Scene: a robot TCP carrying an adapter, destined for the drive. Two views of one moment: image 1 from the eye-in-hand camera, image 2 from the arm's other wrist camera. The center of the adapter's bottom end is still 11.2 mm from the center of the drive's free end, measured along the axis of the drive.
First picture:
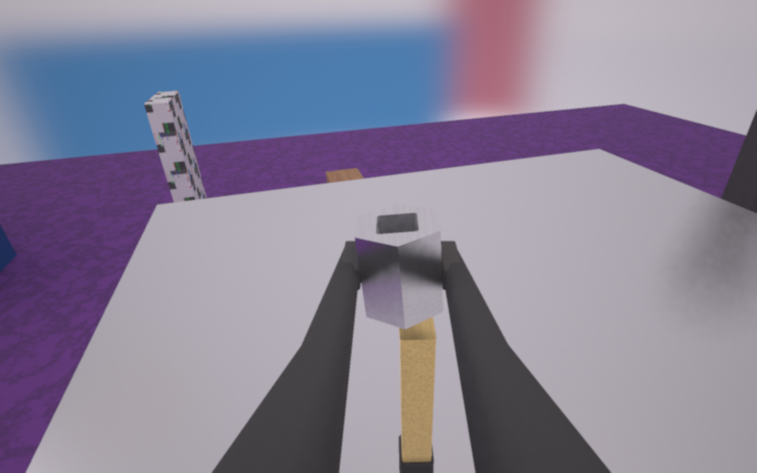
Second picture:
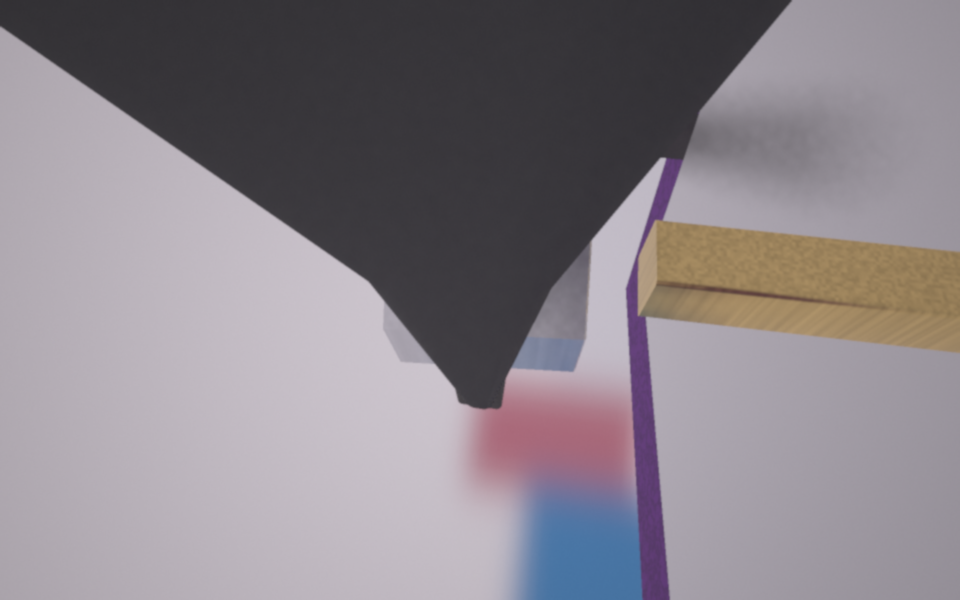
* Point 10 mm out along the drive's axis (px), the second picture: (588,262)
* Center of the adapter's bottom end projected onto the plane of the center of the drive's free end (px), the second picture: (645,294)
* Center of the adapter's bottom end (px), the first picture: (404,301)
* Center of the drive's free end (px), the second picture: (646,269)
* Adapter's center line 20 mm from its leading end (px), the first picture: (399,252)
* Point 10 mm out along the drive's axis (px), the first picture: (417,305)
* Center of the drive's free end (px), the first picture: (417,327)
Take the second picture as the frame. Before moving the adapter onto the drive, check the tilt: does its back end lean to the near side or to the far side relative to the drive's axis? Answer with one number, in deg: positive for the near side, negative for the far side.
+1
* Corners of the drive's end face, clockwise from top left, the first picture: (398,316), (432,315), (436,339), (400,340)
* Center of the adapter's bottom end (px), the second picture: (579,287)
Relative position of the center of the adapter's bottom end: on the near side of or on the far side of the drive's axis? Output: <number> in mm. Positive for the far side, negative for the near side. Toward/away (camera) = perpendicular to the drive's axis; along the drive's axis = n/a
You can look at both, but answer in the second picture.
-1.5
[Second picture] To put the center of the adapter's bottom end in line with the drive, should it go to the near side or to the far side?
Far side
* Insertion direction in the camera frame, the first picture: [0.02, 0.87, 0.49]
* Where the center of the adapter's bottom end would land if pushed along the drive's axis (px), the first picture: (404,326)
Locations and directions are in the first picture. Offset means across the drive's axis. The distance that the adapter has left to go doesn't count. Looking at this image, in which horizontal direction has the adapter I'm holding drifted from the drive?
To the left.
